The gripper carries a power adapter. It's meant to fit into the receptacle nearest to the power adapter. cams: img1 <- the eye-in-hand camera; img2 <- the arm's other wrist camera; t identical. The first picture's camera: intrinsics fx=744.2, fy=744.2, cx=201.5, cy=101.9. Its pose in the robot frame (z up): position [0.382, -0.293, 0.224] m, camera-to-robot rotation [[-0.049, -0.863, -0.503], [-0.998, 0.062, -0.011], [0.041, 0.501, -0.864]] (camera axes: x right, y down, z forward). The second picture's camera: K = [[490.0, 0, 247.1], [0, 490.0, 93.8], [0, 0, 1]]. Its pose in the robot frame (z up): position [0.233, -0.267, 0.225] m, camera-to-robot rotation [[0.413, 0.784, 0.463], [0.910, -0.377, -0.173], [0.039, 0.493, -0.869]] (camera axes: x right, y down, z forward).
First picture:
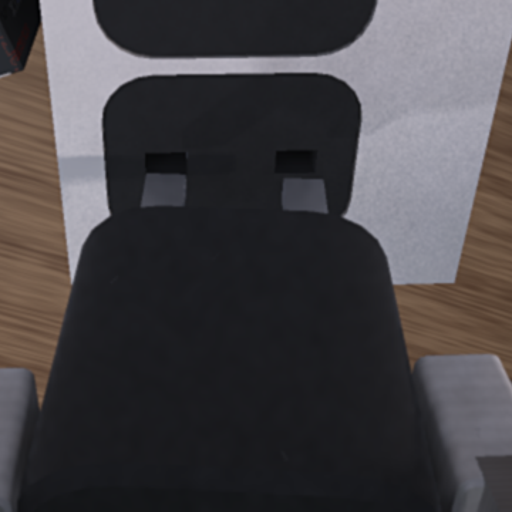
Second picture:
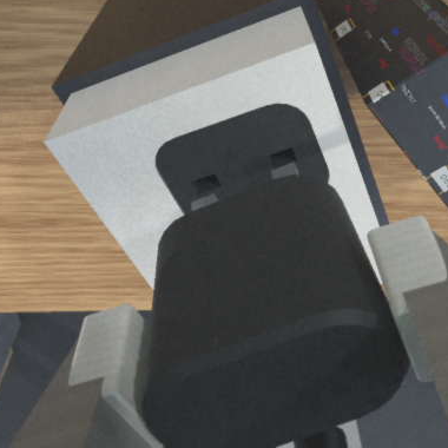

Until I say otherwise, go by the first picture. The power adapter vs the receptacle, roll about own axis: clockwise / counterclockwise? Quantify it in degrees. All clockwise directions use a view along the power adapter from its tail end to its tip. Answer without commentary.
0°
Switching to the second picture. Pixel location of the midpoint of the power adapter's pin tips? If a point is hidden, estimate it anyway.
(244, 186)
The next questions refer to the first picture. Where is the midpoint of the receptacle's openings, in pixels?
(231, 163)
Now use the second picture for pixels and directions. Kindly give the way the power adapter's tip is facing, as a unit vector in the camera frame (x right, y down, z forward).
[-0.10, -0.40, 0.91]
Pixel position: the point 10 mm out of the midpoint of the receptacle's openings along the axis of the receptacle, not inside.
(245, 196)
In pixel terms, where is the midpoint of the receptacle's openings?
(243, 171)
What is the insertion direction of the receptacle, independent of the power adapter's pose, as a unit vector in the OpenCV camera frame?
[-0.04, -0.49, 0.87]
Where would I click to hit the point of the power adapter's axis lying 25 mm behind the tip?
(255, 255)
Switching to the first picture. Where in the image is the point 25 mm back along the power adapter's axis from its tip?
(231, 304)
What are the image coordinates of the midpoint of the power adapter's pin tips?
(234, 184)
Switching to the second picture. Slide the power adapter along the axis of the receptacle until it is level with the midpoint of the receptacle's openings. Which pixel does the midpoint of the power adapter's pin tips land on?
(244, 171)
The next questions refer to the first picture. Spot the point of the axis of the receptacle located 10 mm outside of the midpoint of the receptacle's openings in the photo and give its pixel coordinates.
(236, 199)
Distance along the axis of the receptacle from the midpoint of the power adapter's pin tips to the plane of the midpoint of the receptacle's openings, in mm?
6.2 mm
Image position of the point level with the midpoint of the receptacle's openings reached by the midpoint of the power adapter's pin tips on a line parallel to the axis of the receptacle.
(231, 162)
